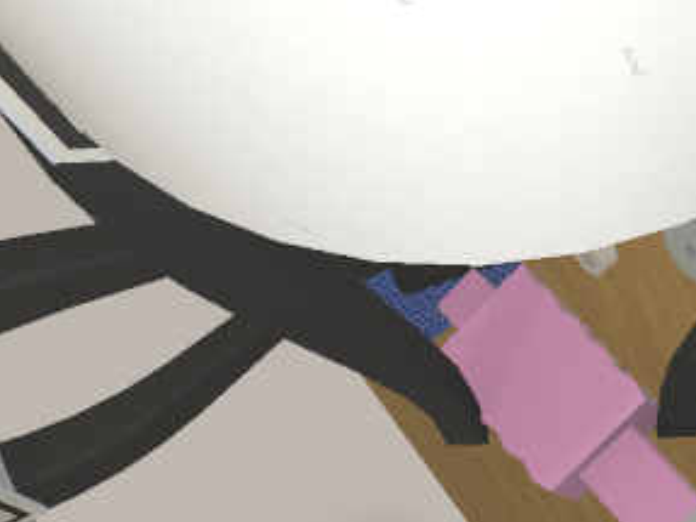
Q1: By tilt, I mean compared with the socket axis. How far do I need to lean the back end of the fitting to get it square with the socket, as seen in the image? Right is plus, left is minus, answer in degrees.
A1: -21°
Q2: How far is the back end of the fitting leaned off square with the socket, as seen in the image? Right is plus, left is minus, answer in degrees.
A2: 21°
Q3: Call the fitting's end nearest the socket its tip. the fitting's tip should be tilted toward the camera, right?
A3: yes
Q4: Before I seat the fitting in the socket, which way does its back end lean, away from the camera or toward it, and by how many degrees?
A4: Toward the camera, by 2 degrees.
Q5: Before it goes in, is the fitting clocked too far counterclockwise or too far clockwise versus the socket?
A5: counterclockwise
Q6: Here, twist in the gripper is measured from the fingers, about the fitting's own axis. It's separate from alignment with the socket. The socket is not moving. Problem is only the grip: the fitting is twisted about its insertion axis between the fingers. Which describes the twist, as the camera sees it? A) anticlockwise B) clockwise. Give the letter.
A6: A
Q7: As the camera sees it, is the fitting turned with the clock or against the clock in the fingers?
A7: against
